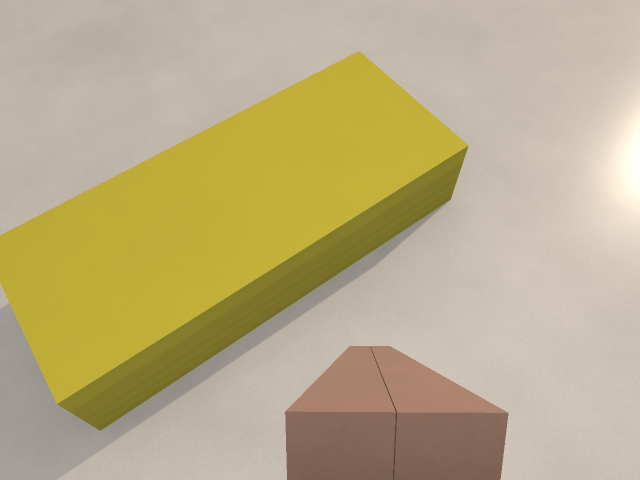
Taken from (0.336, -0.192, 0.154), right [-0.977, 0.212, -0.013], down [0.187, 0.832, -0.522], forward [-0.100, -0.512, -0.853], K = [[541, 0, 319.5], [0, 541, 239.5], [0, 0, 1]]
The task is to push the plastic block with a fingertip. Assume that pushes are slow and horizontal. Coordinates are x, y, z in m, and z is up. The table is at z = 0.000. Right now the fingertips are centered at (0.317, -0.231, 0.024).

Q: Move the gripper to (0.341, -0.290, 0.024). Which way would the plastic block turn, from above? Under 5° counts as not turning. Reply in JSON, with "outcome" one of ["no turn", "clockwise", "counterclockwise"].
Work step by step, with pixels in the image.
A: The push goes from (368, 371) to (238, 196).
In the image, it goes mostly up.
The center of mass is at (244, 219). Projected to the push's height, it's at (240, 201).
The push's line passes through the center of mass.
Pushing up, through the center of mass, slides it with almost no turn.
Answer: {"outcome": "no turn"}

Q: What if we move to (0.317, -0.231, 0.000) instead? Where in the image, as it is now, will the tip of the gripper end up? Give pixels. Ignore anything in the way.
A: (363, 397)

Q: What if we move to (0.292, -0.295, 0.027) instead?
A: (395, 149)

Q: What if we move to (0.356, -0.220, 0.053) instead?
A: (189, 424)
